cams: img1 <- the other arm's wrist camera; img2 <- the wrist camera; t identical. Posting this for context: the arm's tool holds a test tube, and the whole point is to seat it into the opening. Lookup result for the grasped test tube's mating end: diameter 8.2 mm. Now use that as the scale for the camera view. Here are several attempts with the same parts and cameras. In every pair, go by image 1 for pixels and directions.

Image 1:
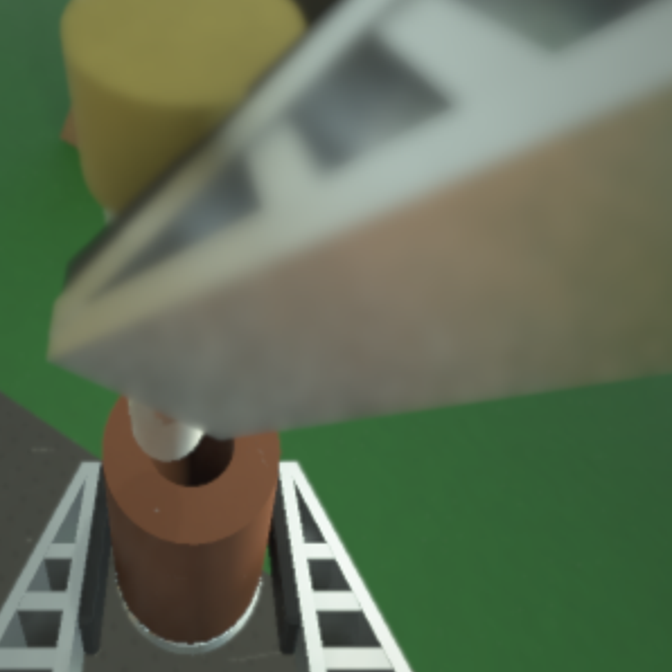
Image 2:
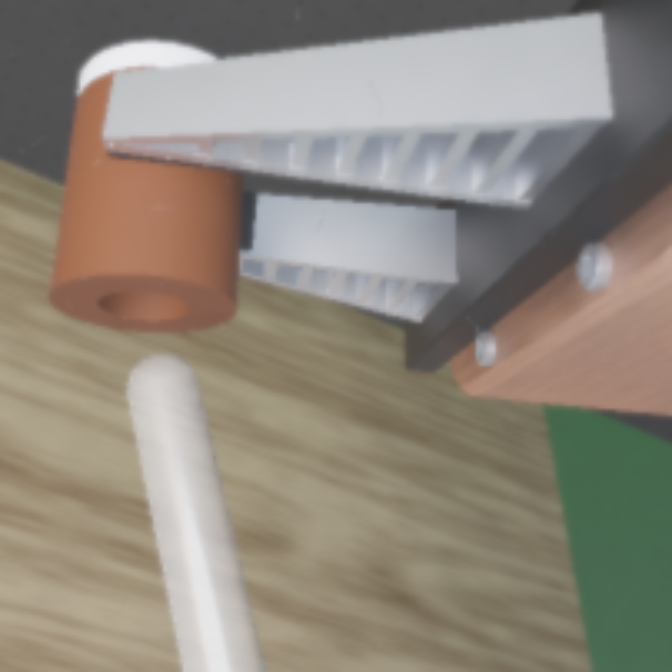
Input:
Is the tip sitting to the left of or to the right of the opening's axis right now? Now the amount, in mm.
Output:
Left, 3 mm
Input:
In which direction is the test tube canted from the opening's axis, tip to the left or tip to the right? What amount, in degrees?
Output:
Left, 2 degrees
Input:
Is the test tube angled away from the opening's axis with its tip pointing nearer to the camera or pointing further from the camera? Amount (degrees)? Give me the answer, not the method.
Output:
Further, 17 degrees

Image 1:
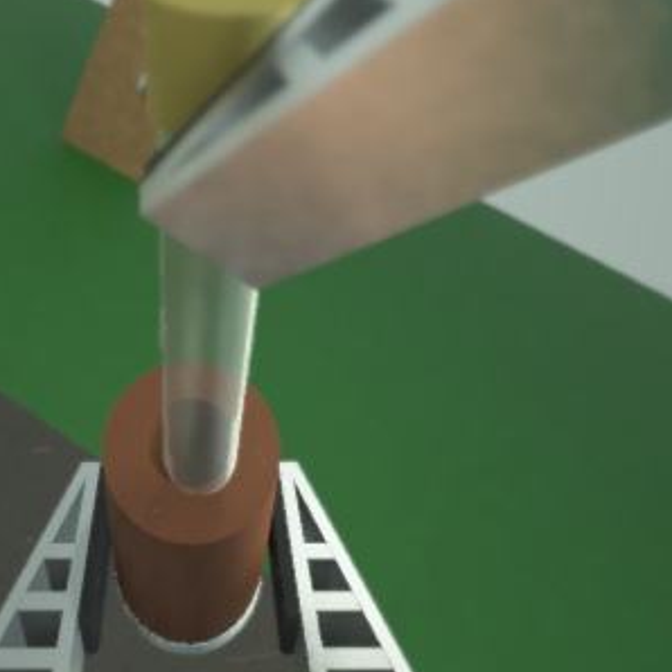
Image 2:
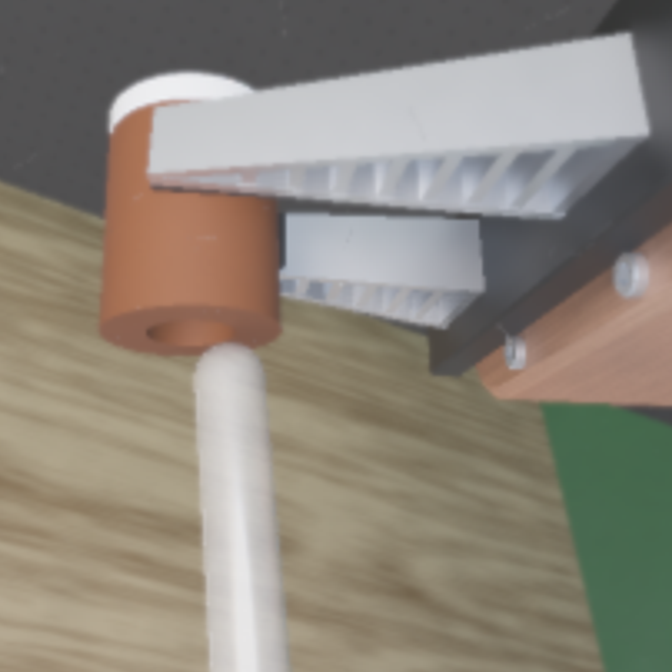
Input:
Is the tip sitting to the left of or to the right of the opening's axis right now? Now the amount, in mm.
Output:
Right, 1 mm
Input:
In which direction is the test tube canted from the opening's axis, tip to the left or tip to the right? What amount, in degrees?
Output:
0 degrees
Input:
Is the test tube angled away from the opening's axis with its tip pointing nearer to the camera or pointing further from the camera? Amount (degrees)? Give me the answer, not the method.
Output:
Further, 4 degrees

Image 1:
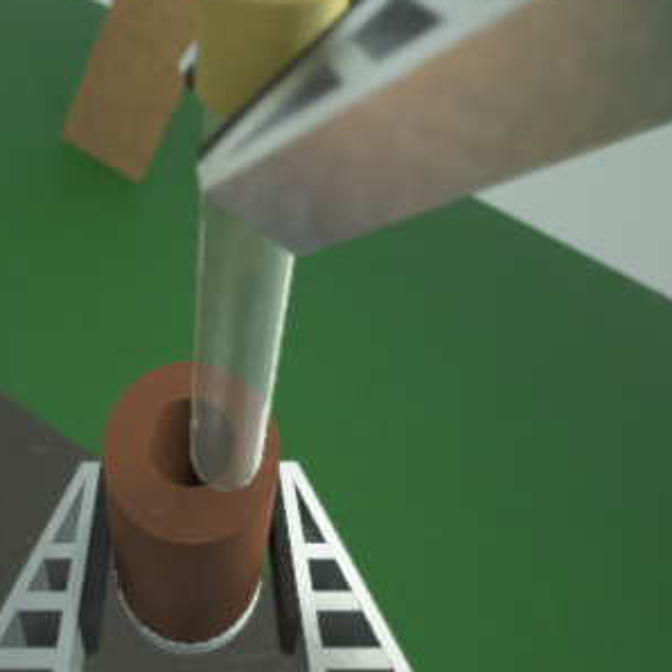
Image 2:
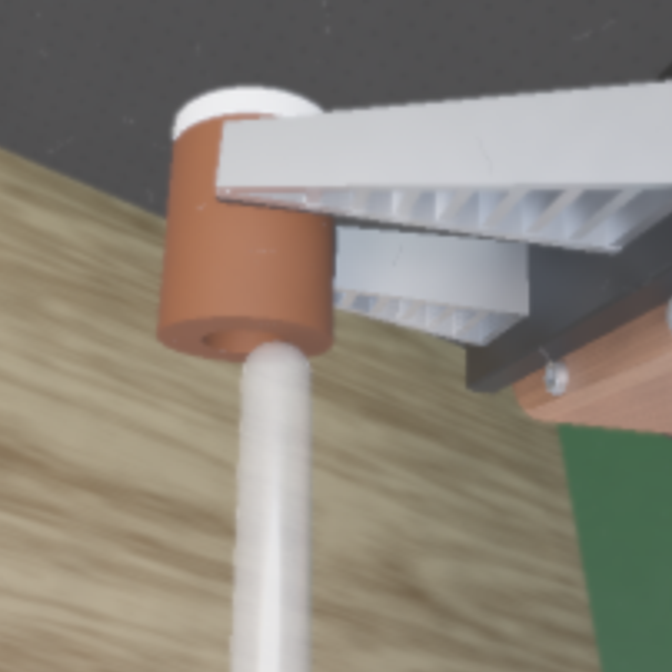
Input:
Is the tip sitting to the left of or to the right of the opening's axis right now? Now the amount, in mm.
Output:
Right, 4 mm
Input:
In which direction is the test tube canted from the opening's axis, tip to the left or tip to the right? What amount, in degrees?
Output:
Left, 1 degree
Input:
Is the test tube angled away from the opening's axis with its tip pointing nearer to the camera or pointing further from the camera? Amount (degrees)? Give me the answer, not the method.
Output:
0 degrees
